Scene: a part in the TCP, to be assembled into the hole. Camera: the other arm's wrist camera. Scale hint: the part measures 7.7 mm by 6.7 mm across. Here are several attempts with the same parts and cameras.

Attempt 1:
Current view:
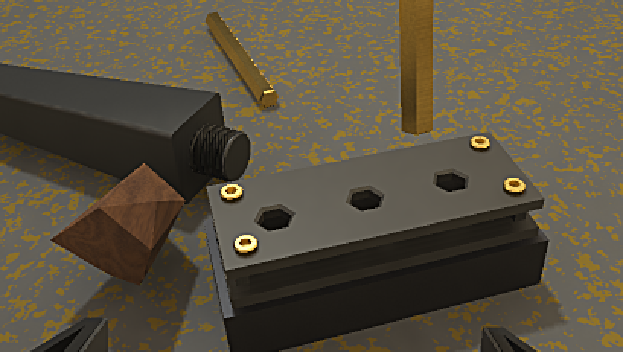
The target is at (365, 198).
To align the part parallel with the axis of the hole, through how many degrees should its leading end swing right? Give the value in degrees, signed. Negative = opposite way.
-3
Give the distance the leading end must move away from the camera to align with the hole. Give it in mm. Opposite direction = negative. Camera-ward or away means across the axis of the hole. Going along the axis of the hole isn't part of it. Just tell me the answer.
2
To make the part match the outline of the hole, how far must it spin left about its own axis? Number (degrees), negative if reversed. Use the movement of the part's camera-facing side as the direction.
9
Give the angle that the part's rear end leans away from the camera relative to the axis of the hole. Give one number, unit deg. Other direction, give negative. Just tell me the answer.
7
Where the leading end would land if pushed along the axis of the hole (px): (412, 205)
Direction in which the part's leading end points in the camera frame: [0.04, 0.87, 0.50]

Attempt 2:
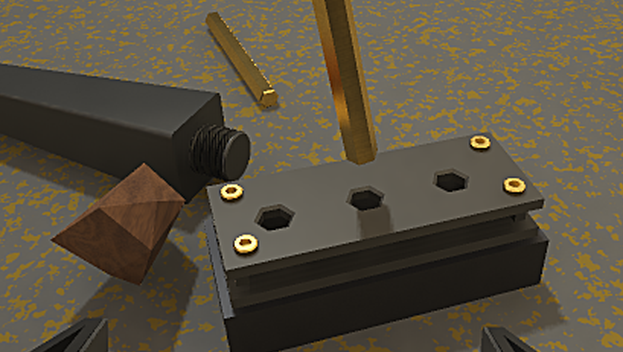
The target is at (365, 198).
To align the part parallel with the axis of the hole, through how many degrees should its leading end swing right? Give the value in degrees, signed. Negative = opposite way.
-9
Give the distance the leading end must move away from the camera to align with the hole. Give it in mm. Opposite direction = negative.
-2
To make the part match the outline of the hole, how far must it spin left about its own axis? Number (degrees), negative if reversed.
0
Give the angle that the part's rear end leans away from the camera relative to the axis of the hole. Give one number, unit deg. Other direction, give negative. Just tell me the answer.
-2
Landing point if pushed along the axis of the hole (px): (362, 192)
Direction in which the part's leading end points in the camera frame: [0.15, 0.76, 0.63]

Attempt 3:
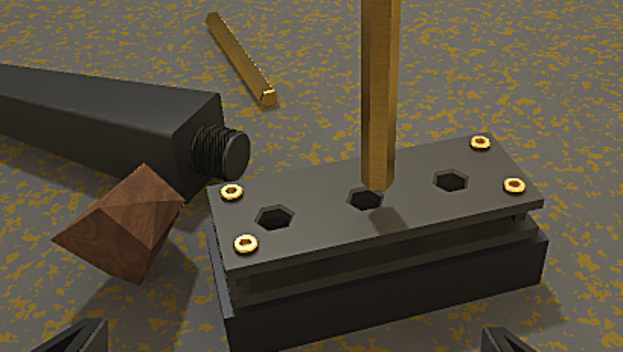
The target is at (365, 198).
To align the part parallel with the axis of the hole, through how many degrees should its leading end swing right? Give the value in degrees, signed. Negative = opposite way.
0
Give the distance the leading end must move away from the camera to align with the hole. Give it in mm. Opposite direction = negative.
3
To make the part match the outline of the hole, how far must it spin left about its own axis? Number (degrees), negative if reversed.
-19
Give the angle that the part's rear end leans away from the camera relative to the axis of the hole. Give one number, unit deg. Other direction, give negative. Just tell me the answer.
-1
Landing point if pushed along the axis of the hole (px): (377, 205)
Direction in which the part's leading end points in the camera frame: [0.00, 0.78, 0.62]

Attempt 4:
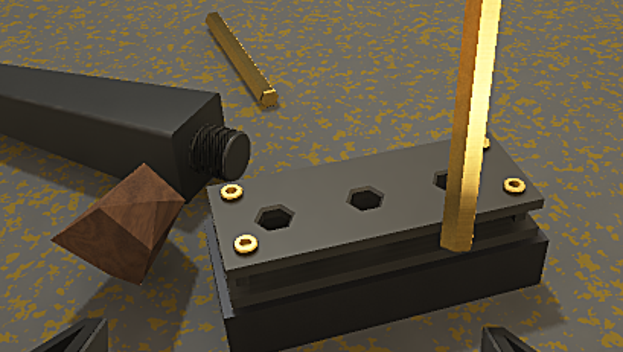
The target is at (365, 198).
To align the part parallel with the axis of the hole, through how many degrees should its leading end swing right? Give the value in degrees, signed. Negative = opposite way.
2
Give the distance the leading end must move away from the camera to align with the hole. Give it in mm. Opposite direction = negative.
16
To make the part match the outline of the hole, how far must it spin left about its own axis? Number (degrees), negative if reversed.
-1
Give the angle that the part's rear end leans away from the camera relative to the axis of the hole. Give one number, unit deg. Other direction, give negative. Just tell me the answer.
19
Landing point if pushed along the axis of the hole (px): (455, 250)
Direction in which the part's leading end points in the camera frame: [-0.06, 0.95, 0.31]
